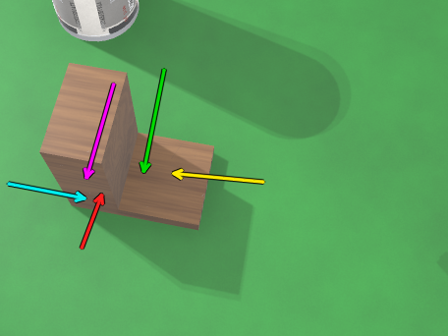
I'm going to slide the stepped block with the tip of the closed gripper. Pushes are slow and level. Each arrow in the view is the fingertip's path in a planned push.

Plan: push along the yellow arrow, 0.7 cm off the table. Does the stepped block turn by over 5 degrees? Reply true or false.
false

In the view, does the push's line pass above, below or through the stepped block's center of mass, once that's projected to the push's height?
Through it

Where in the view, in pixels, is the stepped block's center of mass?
(109, 151)

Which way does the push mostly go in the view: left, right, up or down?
left

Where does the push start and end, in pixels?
From (263, 181) to (173, 173)
